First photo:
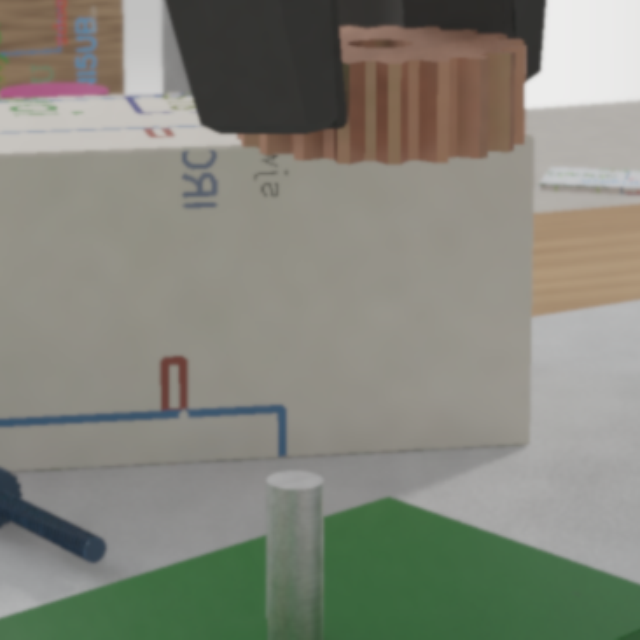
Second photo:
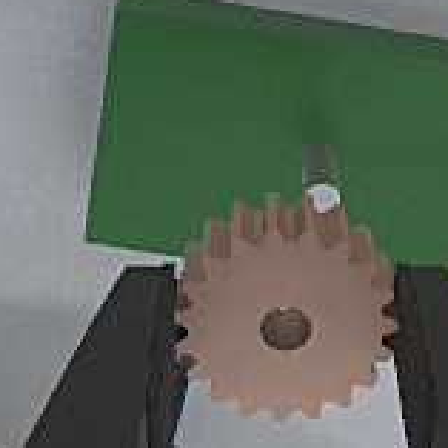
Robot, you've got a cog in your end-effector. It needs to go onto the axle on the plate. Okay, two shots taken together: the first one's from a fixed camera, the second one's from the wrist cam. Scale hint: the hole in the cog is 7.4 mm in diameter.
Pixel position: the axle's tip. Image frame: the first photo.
(294, 480)
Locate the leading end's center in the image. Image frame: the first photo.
(379, 138)
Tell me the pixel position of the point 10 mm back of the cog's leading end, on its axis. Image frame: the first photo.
(380, 51)
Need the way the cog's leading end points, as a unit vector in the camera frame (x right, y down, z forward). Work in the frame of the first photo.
[0.01, 0.99, 0.16]
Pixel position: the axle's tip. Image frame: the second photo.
(322, 199)
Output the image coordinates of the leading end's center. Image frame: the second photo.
(283, 287)
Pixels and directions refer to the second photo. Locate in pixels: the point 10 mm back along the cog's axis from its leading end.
(285, 325)
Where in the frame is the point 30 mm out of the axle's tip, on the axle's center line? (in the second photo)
(332, 287)
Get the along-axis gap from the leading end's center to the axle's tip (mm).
39 mm
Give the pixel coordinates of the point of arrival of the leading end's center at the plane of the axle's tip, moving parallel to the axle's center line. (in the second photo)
(278, 170)
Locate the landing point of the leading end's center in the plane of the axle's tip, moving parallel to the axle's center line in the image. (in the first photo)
(378, 472)
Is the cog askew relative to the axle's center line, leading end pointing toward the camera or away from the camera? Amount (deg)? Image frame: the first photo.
0.0°
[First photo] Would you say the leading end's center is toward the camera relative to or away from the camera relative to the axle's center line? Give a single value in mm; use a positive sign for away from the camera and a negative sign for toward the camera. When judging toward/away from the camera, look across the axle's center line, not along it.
3
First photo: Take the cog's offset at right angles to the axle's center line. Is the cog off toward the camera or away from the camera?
away from the camera
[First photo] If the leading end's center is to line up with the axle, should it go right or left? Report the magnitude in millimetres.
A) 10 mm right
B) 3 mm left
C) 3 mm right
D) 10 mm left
D
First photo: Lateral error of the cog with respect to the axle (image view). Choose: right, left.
Right
